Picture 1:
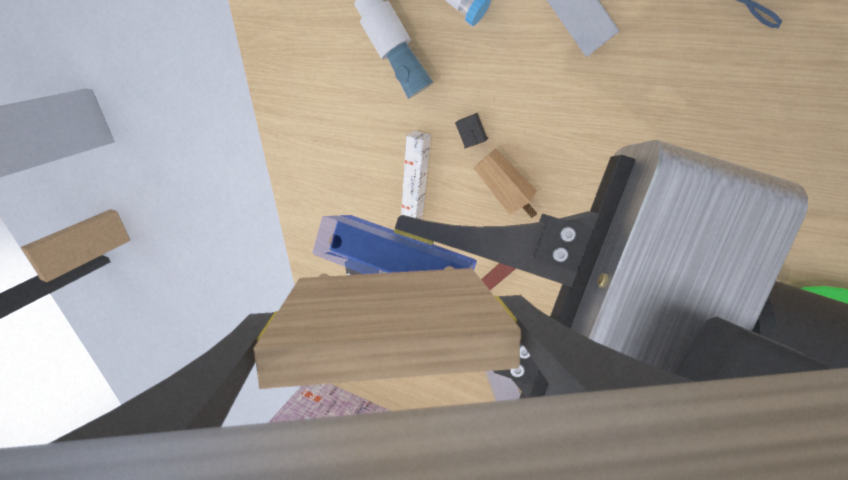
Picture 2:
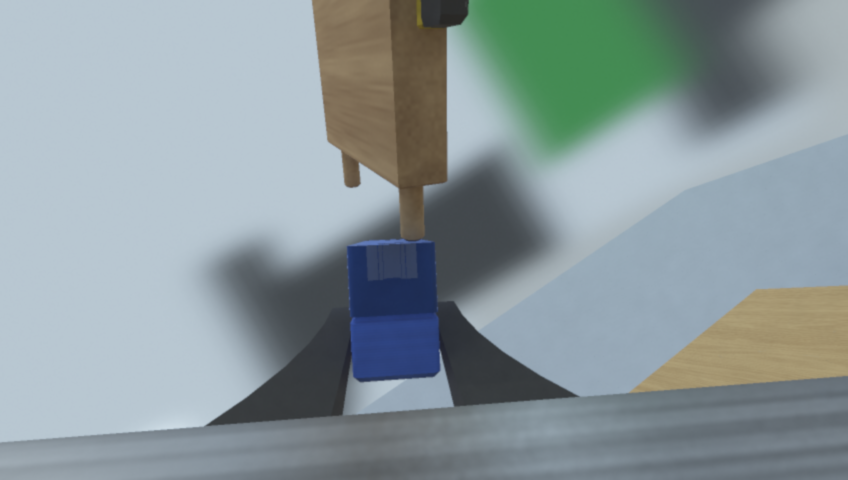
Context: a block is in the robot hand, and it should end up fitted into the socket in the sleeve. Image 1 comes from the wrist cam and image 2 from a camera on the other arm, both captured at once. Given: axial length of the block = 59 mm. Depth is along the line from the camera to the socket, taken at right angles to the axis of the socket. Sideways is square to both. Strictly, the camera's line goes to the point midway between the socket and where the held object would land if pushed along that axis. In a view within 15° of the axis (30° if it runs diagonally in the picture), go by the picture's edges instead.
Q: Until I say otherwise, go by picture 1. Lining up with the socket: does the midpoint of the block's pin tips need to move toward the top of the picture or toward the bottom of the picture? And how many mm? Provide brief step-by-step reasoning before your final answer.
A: Leading end at [387, 275], socket at [386, 260]
Gap along the axis ≈ 8.0 mm
Pushed straight in, it lands at [395, 272]
Its miss has a component of 13.7 px toward the bottom of the picture
Scale that way ≈ 2.79 px/mm
Offset = 13.7 / 2.79 = 4.9 mm
=> 4.9 mm up

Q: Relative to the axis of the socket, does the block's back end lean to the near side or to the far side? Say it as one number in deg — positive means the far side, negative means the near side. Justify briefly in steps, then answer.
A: Leading end at [387, 275]
50 mm back along its center line: [391, 340]
If it were straight, that would be at [311, 312]
The difference has a component of 54.1 px to the near side
At about 4.05 px/mm, that's 54.1 / 4.05 = 13.4 mm
Its back end leans asin(13.4 / 50) = 16° that way, so its leading end points to the far side
=> -16

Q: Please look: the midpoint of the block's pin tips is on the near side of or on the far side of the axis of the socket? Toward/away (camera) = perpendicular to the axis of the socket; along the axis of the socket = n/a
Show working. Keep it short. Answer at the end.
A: Picture 1: leading end at [387, 275], socket at [386, 260]
Picture 2: leading end at [377, 207], socket at [391, 241]
Let g be the gap along the axis, d the offset away from picture 1's camera, and s the offset downward in picture 1
s ≈ 4.9 mm
In picture 1 it looks 1.5 mm out along the axis: 0.36 g + 0.93 d - 0.04 s = 1.5
In picture 2 it looks 7.9 mm out along the axis: 1.0 g + 0.01 d - 0.01 s = 7.9
Solving: g = 8.0 mm, d = -1.3 mm
=> Near side

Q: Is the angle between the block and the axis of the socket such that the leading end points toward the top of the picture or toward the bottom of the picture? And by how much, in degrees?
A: 15° up

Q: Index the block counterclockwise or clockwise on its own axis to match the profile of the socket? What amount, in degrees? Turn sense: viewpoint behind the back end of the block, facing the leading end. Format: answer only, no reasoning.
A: 19° clockwise

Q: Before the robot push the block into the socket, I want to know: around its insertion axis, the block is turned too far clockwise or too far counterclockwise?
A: Too far counterclockwise

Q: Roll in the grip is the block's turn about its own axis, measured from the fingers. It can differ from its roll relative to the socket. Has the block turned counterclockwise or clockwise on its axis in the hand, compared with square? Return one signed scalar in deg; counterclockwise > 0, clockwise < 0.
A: 0
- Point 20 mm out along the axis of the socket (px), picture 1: [365, 269]
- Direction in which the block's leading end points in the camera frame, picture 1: [-0.10, -0.21, 0.97]
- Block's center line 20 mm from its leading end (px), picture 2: [370, 117]
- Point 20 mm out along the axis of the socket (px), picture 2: [387, 158]
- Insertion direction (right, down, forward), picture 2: [0.04, 1.00, 0.02]
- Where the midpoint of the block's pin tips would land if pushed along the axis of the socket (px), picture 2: [378, 242]

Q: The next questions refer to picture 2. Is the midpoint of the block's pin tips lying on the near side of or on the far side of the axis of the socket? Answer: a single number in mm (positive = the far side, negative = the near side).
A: -4.2

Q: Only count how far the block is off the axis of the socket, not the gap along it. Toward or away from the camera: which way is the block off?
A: Toward the camera

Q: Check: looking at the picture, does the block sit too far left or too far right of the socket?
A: Too far left

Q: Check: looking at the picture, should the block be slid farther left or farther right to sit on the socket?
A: Farther right
